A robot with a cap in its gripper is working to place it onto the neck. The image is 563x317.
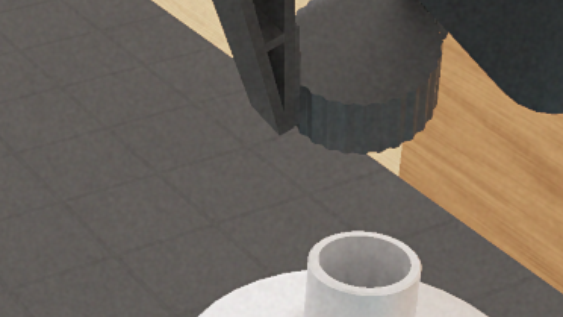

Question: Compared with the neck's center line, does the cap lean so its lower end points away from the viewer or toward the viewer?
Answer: away
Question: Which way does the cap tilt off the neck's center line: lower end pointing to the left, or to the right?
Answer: right
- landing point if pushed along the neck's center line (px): (344, 261)
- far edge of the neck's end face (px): (367, 231)
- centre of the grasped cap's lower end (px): (359, 94)
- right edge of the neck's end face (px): (419, 266)
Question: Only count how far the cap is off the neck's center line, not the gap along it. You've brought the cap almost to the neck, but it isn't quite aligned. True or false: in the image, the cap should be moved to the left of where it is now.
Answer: False
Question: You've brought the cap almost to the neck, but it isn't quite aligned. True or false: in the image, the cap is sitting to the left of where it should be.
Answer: True
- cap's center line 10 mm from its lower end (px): (361, 54)
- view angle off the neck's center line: 56 deg
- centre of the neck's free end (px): (364, 261)
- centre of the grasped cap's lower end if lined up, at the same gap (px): (381, 94)
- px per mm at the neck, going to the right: 5.6
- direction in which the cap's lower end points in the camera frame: [0.12, 0.56, 0.82]
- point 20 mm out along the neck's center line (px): (374, 166)
